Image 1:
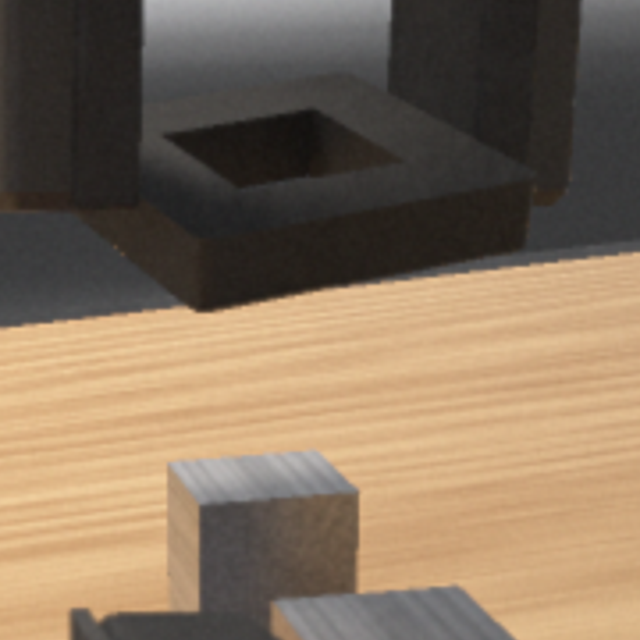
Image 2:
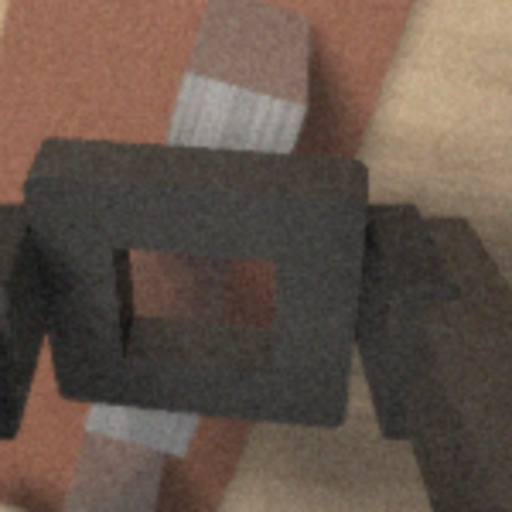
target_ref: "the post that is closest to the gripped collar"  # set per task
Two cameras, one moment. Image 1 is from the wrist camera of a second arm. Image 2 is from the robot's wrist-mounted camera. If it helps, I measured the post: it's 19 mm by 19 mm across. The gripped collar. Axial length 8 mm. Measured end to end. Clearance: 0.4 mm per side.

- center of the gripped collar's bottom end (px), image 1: (275, 218)
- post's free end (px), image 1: (260, 476)
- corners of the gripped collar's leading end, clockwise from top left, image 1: (40, 189), (340, 136), (533, 249), (196, 317)
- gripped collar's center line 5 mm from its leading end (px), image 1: (278, 175)
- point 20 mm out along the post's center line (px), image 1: (261, 311)
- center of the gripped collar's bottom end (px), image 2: (204, 269)
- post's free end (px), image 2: (228, 144)
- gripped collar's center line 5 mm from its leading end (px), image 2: (199, 295)
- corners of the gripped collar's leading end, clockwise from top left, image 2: (38, 134), (370, 158), (348, 385), (71, 357)
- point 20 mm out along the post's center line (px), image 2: (217, 203)
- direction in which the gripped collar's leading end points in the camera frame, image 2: [0.15, -0.67, 0.73]
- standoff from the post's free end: 31.2 mm
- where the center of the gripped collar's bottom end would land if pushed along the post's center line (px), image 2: (224, 166)
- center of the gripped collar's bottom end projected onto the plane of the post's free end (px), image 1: (271, 484)

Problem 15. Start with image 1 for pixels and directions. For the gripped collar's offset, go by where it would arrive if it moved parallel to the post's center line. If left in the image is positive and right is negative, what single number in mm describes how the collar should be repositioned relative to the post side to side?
+1.4 mm

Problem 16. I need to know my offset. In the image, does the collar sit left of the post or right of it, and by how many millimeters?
Right of it, 1.4 mm

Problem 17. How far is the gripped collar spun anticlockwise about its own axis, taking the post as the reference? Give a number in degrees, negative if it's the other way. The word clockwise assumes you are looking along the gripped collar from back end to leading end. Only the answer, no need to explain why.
15.2

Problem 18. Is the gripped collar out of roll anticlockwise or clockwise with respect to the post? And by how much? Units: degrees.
15.2 deg anticlockwise

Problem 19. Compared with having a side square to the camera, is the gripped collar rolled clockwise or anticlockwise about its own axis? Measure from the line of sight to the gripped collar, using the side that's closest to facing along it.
anticlockwise

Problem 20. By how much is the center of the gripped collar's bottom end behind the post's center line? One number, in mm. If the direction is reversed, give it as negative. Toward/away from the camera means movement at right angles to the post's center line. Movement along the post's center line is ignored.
-3.7

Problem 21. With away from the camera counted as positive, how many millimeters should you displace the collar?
3.7 mm

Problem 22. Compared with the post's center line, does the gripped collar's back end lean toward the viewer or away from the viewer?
toward

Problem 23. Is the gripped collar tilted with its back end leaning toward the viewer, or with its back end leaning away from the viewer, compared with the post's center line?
toward

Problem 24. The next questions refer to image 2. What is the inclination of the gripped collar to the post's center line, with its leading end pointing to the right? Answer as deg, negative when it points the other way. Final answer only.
1.2

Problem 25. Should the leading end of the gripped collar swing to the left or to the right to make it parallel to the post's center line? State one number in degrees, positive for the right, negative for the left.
-1.2

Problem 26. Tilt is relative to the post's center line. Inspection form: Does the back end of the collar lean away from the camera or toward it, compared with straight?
The back end leans 12.7° away from the camera.
